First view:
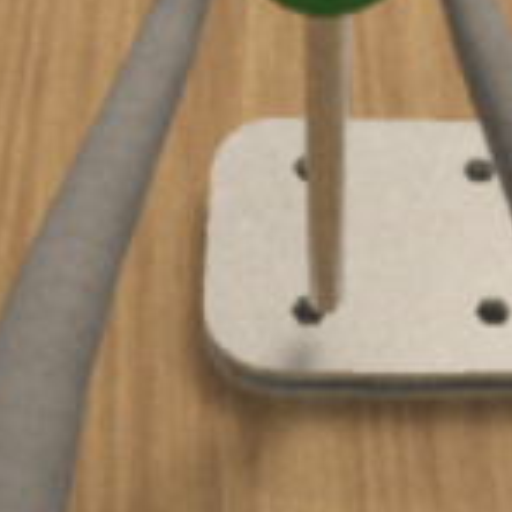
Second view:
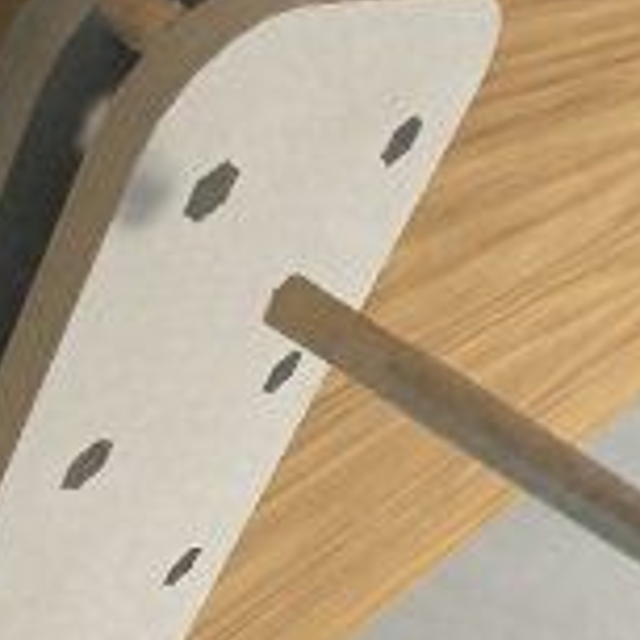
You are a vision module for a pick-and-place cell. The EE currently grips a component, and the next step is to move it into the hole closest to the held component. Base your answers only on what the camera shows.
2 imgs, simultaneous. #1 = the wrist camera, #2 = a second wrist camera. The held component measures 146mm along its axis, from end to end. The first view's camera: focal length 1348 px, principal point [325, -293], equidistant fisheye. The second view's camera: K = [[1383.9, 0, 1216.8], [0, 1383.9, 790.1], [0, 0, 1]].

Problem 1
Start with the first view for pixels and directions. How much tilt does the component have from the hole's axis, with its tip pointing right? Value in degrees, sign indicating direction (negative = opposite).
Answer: 3

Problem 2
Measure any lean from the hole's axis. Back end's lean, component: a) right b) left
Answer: b

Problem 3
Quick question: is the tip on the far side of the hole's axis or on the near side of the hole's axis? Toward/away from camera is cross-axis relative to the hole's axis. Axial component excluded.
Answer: Near side

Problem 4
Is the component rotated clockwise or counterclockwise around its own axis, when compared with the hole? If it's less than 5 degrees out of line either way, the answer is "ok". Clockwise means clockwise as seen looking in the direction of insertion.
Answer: ok
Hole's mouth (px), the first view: [309, 310]
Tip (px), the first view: [325, 301]
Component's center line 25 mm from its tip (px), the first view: [325, 217]
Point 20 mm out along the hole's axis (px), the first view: [314, 249]
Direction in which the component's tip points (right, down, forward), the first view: [0.00, 0.84, 0.54]
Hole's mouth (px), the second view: [211, 192]
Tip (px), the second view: [282, 298]
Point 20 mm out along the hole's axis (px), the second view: [430, 349]
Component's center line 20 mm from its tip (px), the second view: [501, 438]
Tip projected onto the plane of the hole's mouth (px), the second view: [174, 222]
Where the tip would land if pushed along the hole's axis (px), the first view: [322, 328]

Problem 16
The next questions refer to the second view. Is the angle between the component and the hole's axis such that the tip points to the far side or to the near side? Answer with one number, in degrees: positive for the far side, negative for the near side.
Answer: 1

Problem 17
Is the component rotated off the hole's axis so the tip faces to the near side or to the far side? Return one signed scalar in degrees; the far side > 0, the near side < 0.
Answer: 1
